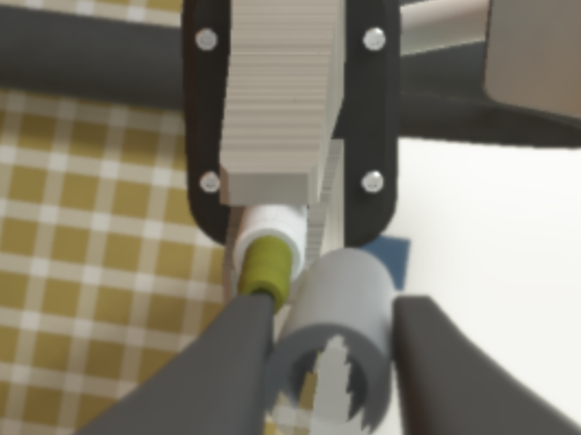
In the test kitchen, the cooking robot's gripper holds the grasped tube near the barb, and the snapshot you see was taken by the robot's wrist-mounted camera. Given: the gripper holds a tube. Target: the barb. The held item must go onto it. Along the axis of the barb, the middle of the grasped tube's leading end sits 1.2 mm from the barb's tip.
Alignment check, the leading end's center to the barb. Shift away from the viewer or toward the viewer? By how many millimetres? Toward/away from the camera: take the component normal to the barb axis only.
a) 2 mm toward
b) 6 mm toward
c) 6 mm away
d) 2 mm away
d
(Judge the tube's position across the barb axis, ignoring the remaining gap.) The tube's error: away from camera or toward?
Toward the camera.
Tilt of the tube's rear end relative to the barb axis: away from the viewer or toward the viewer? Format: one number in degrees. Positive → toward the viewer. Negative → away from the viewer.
9
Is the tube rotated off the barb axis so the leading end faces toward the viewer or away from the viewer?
Away
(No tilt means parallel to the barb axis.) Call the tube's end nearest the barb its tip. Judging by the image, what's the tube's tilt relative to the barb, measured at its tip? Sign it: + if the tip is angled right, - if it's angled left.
4°
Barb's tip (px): (261, 300)
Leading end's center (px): (347, 293)
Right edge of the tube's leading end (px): (393, 297)
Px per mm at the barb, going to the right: 7.7
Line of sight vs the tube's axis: 12°
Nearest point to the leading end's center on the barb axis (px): (260, 303)
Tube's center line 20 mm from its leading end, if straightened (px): (349, 360)
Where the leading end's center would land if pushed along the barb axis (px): (347, 290)
